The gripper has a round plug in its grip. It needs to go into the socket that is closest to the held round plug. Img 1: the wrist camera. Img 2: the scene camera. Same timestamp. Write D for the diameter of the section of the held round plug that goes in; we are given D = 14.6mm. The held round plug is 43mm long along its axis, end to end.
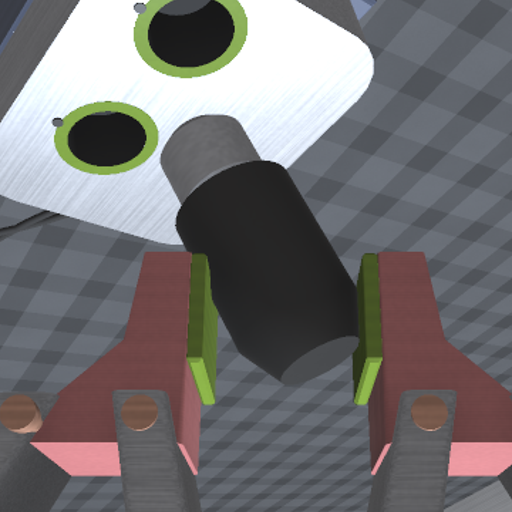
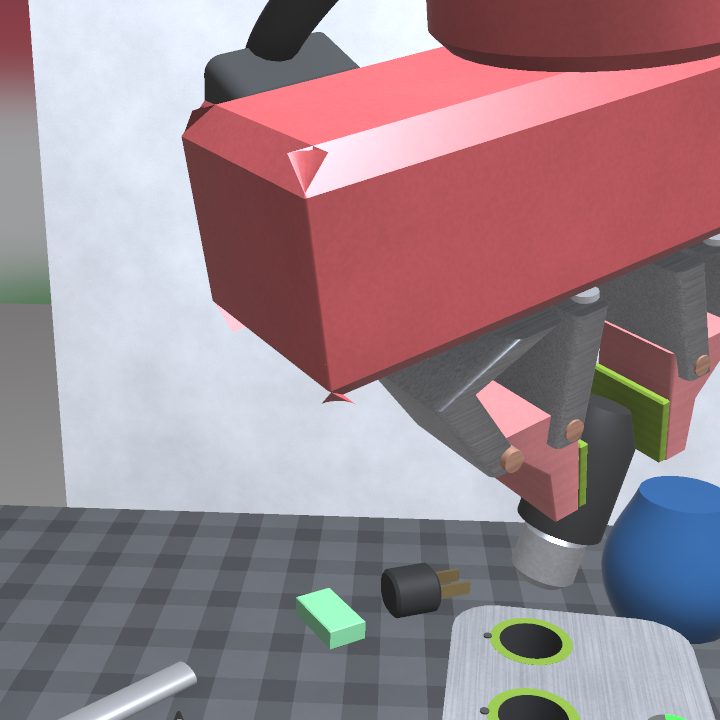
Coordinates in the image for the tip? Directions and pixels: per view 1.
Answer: (196, 137)

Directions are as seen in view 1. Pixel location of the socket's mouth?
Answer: (191, 33)

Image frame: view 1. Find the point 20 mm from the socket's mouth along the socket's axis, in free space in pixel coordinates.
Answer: (211, 118)

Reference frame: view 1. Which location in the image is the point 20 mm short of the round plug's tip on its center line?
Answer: (249, 233)

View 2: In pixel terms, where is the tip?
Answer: (539, 578)

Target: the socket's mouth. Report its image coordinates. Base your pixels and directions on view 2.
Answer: (530, 640)

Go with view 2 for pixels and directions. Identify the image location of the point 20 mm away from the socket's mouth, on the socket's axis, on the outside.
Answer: (536, 565)

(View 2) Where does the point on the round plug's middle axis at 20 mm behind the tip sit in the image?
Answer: (567, 499)

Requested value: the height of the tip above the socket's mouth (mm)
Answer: 19.6

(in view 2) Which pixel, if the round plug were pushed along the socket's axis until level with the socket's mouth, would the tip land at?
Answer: (533, 652)

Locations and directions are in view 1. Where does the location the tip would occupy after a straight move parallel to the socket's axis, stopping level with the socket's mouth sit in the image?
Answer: (178, 54)

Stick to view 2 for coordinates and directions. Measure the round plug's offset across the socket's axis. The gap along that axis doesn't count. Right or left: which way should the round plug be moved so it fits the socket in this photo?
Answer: left

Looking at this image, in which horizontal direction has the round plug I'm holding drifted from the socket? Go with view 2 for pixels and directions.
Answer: To the right.

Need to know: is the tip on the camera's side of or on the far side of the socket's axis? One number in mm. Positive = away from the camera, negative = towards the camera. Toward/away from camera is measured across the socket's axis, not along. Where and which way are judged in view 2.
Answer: -4.9

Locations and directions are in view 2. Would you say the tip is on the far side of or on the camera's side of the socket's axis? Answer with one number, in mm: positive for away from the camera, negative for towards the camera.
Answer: -4.9

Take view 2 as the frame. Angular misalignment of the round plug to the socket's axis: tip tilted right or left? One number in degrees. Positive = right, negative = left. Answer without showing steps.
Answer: -14

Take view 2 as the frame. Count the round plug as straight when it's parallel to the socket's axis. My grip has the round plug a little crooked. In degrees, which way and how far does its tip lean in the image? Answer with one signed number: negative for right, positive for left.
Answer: 14°

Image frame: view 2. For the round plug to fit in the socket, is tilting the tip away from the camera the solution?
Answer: Yes

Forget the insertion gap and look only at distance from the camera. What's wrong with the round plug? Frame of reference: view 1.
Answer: Too far from the camera.

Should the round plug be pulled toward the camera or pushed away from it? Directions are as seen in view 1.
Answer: pulled
